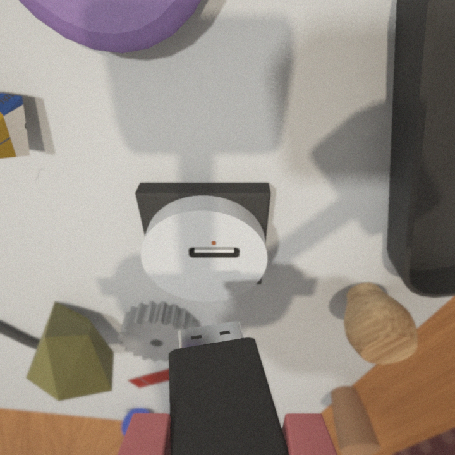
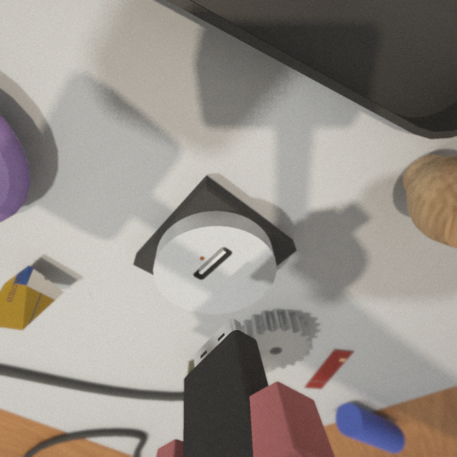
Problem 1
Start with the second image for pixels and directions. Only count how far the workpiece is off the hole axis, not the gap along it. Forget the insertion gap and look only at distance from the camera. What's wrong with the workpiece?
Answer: Too far from the camera.
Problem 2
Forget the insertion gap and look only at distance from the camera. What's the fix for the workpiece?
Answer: Move it toward the camera.
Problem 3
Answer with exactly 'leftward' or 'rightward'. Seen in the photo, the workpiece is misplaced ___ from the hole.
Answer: rightward
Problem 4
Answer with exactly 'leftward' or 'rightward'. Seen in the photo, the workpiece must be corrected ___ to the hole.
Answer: leftward
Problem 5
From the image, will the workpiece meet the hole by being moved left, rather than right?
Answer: Yes
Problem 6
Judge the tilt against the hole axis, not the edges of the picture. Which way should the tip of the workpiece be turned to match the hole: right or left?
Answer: Right
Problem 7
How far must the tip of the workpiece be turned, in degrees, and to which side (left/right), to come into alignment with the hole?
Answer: 3.8 degrees, right
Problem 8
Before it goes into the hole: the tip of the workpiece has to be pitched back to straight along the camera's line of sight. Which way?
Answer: Toward the lens
